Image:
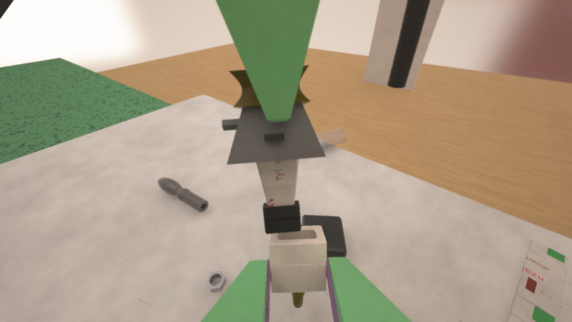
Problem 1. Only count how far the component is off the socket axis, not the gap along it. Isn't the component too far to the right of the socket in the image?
No
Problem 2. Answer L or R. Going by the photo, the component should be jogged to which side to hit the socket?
R
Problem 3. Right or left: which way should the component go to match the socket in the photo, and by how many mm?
Right, 5.7 mm
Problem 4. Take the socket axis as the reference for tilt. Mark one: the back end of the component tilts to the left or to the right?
left
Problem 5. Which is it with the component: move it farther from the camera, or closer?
Move it farther from the camera, 2.6 mm.
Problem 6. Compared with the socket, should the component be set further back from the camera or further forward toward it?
Further back
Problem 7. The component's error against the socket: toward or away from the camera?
Toward
